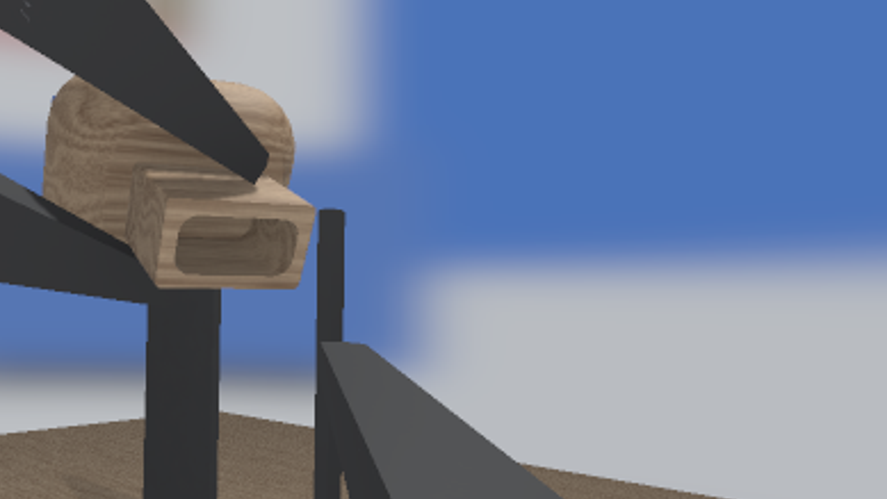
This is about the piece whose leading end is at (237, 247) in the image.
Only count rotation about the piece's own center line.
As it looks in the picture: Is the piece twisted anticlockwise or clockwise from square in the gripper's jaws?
Anticlockwise
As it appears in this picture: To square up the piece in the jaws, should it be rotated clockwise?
Yes
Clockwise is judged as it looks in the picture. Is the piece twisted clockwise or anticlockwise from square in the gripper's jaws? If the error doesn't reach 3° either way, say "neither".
Anticlockwise
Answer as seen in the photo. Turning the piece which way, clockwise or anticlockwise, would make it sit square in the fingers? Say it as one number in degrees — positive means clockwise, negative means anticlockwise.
25
